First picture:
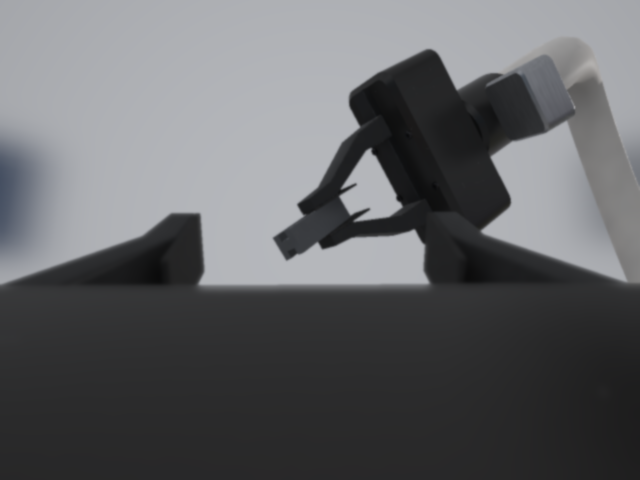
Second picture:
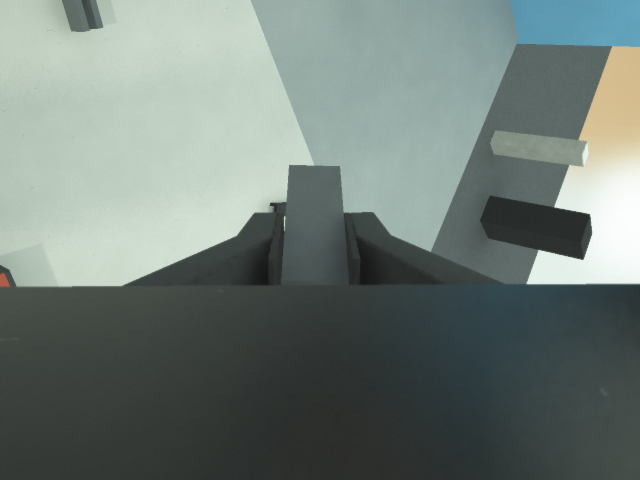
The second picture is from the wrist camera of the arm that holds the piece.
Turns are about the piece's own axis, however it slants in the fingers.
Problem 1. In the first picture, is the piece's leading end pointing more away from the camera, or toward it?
toward

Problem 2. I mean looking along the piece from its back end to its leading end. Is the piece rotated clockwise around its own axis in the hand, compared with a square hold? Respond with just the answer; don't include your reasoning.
yes
